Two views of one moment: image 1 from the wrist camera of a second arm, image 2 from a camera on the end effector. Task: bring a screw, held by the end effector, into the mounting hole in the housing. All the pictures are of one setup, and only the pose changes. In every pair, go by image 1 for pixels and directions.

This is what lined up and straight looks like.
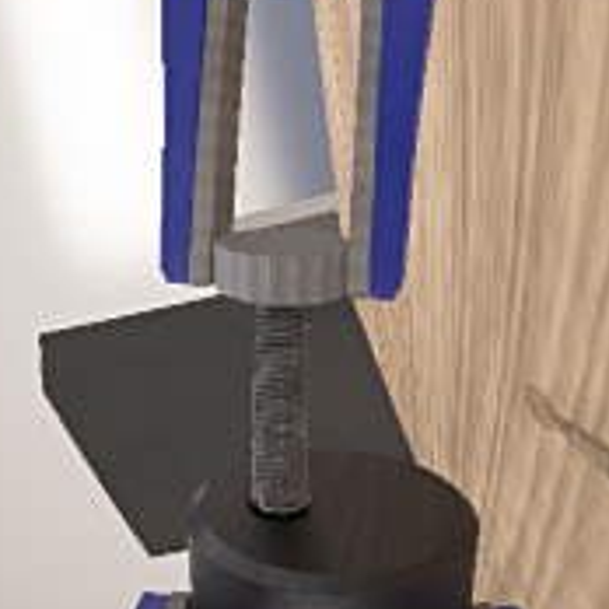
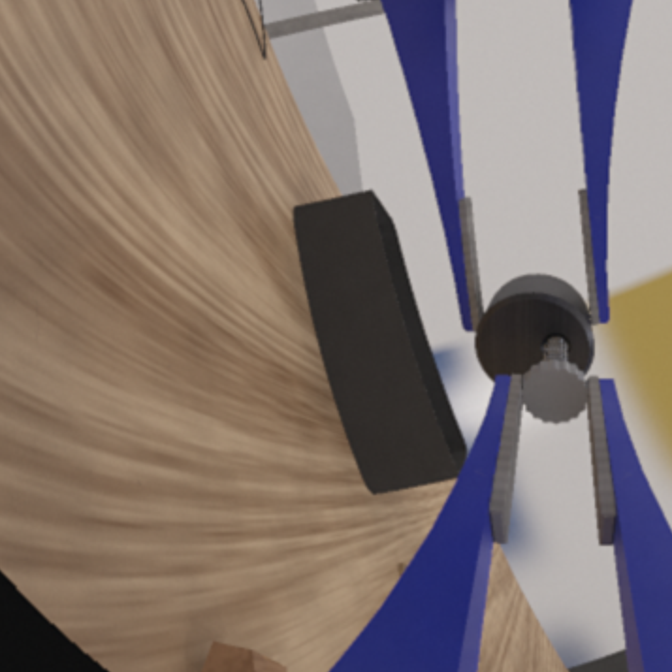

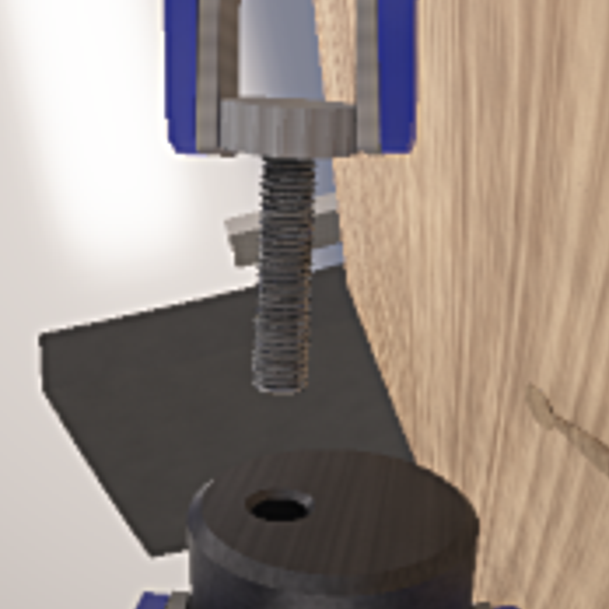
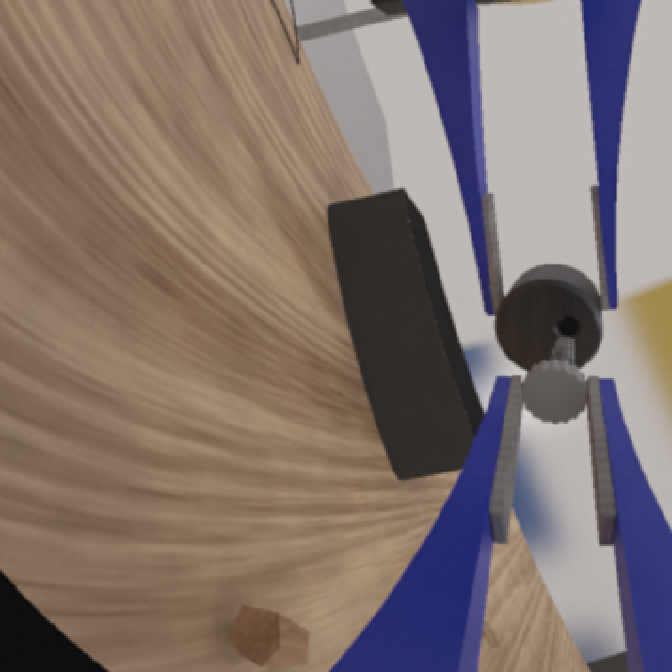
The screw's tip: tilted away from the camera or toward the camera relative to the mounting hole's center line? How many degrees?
0°
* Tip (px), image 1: (280, 384)
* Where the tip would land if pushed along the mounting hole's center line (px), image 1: (279, 504)

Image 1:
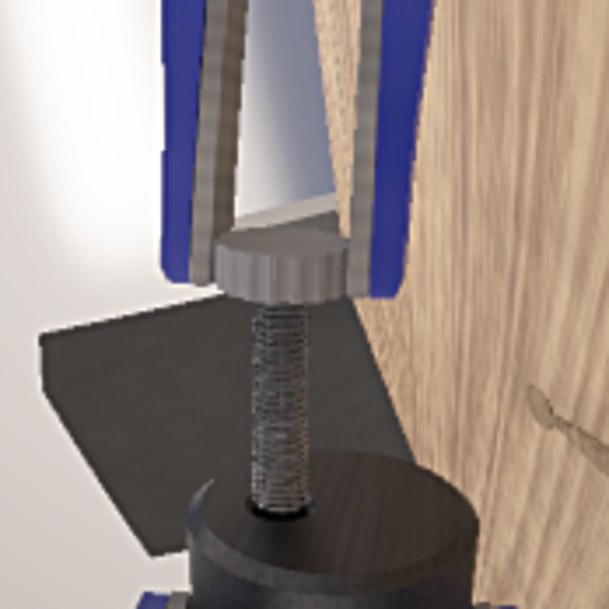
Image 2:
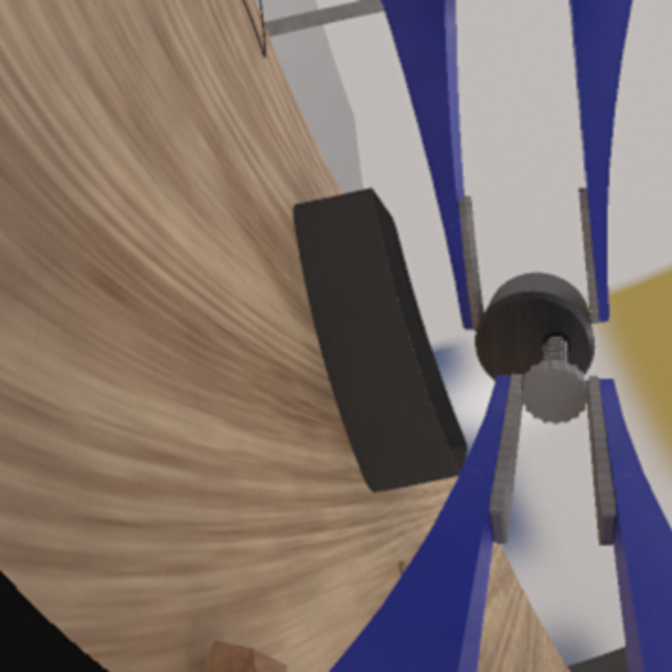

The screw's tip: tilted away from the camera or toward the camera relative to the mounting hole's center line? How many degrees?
0°

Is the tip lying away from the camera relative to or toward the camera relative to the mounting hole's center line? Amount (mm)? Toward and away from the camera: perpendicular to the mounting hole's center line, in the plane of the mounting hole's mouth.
0.0 mm
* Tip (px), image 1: (279, 500)
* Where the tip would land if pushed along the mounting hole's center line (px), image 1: (279, 504)

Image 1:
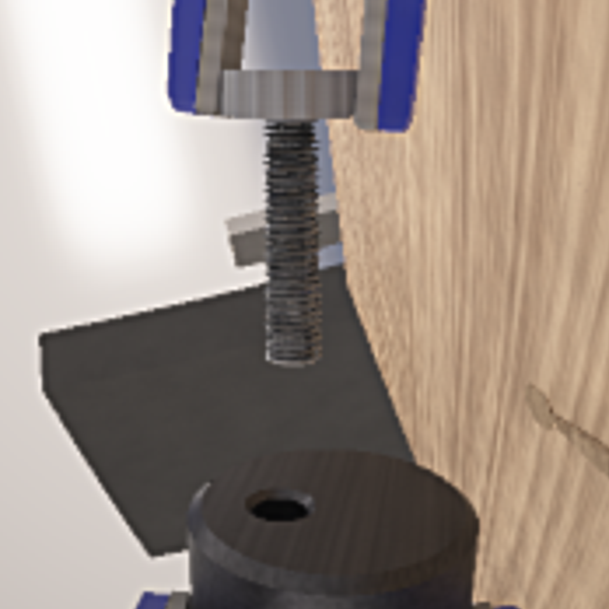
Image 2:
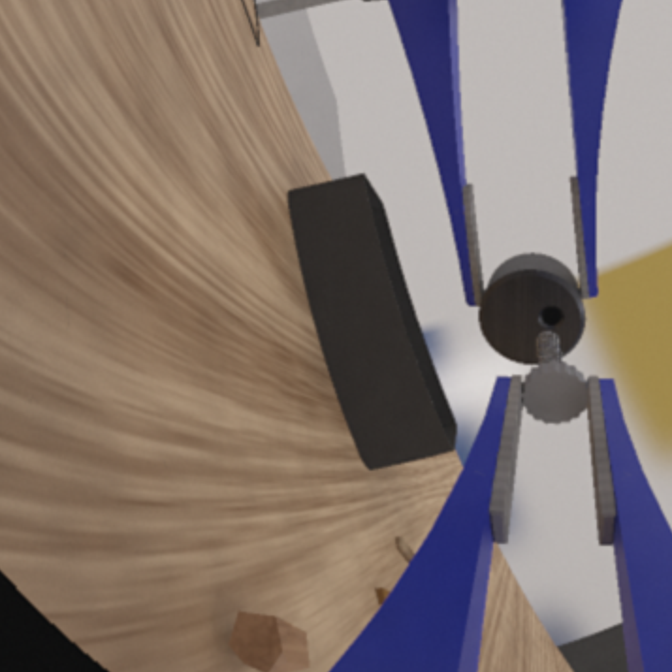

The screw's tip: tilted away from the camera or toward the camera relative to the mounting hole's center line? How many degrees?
Toward, 3°

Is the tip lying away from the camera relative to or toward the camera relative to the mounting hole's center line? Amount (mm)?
Toward, 0.3 mm
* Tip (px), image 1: (293, 357)
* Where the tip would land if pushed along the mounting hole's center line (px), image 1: (291, 505)
